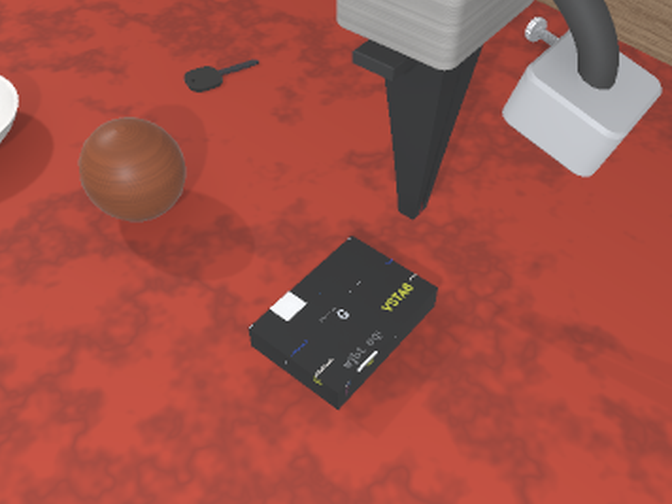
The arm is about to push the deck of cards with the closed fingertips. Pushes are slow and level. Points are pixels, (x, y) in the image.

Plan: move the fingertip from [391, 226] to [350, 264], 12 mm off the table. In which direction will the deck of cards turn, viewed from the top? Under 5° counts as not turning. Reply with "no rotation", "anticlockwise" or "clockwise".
anticlockwise
